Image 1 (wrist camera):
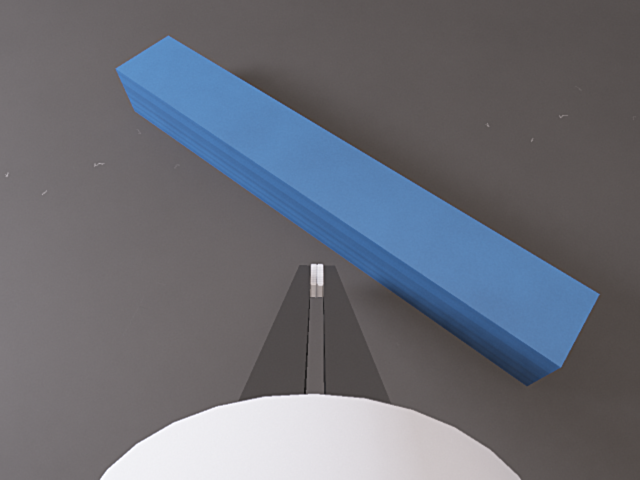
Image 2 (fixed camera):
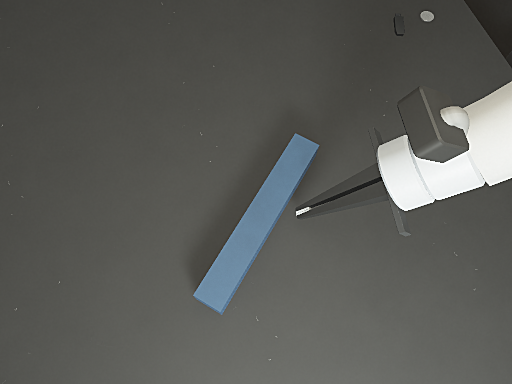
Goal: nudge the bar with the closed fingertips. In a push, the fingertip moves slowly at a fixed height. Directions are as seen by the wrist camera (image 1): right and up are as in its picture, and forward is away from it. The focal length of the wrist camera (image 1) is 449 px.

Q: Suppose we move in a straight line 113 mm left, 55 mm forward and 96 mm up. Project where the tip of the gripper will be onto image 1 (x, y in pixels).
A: (91, 71)

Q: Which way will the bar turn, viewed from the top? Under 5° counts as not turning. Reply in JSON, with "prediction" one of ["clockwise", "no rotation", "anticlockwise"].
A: {"prediction": "no rotation"}
